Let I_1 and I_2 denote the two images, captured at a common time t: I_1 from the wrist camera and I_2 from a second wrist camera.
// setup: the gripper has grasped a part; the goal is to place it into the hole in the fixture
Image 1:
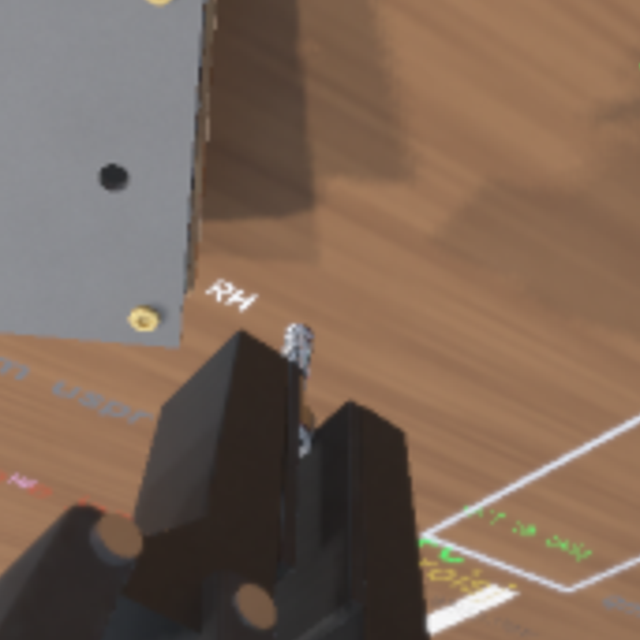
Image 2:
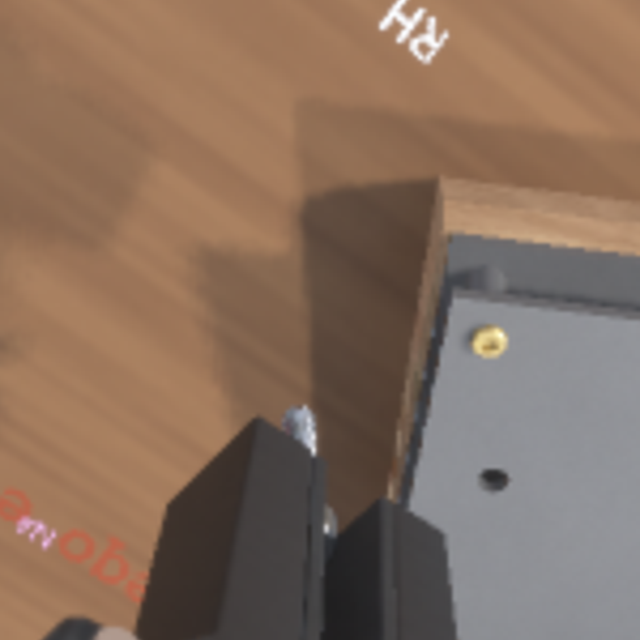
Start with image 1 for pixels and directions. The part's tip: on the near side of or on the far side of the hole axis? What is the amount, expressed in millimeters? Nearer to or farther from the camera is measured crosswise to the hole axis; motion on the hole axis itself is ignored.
far side, 15.4 mm

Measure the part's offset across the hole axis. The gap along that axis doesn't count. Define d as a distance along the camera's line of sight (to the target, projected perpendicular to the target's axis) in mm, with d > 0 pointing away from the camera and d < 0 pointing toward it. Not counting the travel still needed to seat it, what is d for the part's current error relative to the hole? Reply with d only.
15.4

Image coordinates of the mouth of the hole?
[114, 178]

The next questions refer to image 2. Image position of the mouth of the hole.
[493, 480]

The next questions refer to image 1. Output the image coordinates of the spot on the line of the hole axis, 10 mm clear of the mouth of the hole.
[105, 216]

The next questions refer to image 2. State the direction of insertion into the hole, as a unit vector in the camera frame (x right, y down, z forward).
[0.07, -0.64, 0.76]

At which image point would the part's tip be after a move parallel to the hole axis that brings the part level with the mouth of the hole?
[304, 363]

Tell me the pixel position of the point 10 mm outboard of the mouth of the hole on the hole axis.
[495, 531]

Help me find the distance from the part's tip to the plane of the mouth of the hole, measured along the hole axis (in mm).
11.0 mm

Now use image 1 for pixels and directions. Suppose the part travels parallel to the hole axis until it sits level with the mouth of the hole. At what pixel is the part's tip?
[299, 289]

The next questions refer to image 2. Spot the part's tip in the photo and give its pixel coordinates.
[298, 418]

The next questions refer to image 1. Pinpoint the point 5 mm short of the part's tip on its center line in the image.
[296, 356]

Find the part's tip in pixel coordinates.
[300, 334]

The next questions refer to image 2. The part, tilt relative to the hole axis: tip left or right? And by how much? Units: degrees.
Can't tell exactly from this view: probably between 14° left and 19° right. I'd look again from closer, or from another side.
